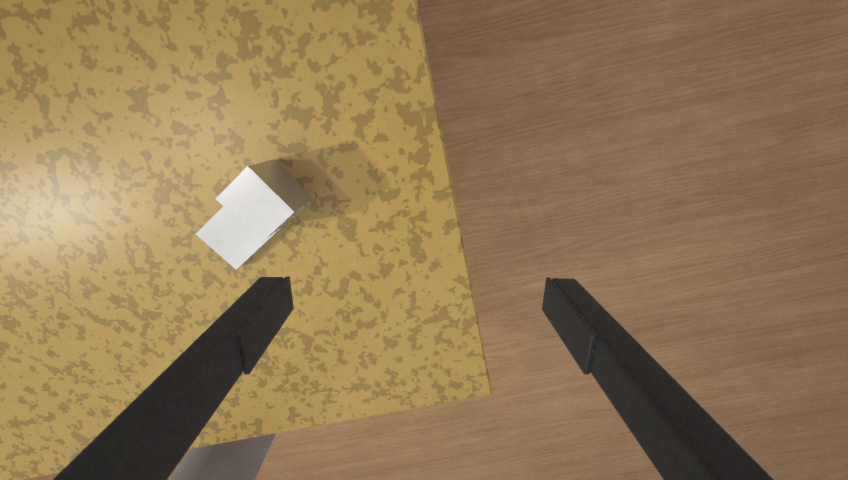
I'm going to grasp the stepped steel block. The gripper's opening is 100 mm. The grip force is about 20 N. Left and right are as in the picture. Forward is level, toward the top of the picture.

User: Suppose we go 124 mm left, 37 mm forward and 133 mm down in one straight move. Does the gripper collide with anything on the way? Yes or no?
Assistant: No
